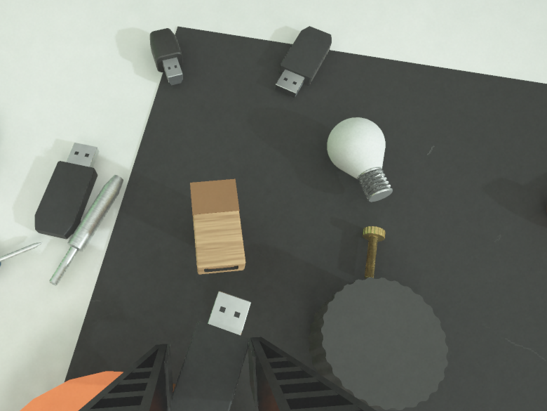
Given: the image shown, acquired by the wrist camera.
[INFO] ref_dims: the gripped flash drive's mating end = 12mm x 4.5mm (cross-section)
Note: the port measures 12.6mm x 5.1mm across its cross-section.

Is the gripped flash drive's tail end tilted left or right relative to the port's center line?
left

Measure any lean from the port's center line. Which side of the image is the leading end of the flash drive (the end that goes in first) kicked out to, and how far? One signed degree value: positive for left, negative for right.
-25°

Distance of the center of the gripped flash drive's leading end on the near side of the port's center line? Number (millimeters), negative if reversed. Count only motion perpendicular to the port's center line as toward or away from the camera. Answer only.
0

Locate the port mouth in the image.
(221, 269)

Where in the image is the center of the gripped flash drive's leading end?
(234, 297)

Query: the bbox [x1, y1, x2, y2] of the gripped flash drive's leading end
[218, 290, 251, 303]

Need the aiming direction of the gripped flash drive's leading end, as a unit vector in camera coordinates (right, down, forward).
[0.32, -0.86, 0.39]

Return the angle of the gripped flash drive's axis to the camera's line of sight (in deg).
80 degrees

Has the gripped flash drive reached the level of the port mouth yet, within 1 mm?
no

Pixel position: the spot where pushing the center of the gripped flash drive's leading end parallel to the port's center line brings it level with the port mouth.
(231, 267)

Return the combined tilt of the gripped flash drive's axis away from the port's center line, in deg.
25 degrees
